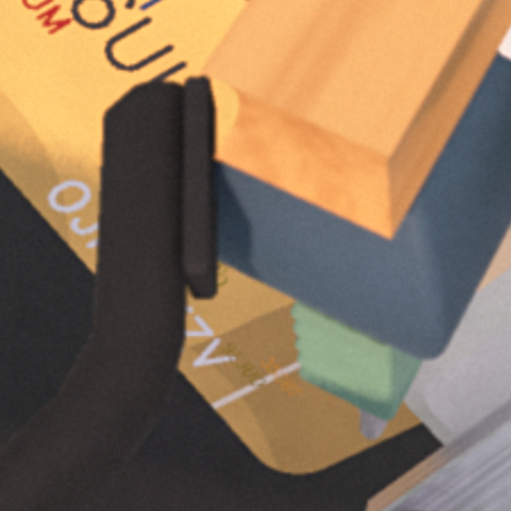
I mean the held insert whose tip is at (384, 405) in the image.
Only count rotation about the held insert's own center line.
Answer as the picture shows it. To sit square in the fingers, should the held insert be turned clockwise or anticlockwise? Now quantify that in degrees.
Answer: anticlockwise, 30°
